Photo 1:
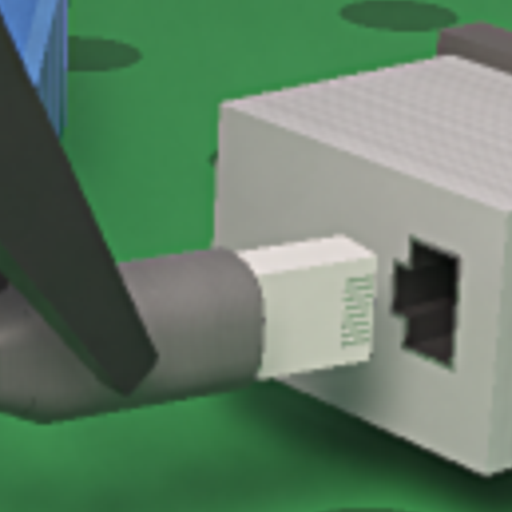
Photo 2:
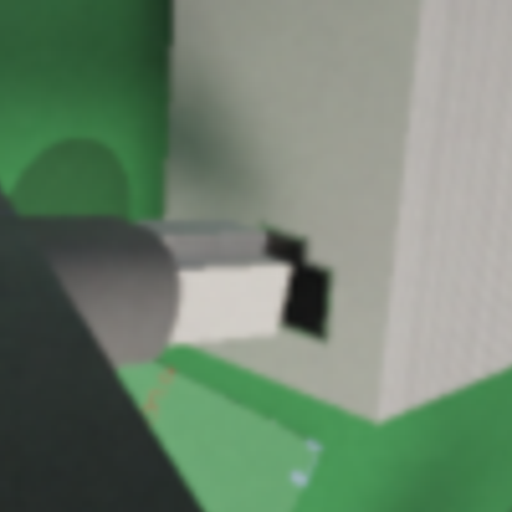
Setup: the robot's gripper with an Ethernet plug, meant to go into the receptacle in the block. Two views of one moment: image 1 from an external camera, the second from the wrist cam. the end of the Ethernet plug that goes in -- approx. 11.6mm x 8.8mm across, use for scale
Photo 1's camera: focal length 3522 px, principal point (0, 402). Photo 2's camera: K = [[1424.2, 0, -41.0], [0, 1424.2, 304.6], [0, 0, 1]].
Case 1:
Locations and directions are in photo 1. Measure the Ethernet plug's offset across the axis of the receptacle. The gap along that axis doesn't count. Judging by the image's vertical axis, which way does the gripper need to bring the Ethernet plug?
Down

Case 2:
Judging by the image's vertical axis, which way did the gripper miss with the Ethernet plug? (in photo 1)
Up

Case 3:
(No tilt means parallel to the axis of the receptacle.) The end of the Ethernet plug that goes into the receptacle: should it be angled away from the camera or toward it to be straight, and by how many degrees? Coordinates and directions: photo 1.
Away from the camera, 9°

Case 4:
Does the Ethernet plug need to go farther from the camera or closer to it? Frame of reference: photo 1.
Closer to the camera, by 2.1 mm.

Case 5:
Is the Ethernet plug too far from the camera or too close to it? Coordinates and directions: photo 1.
Too far from the camera, by 2.1 mm.

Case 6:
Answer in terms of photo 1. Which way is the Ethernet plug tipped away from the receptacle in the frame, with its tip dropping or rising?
dropping
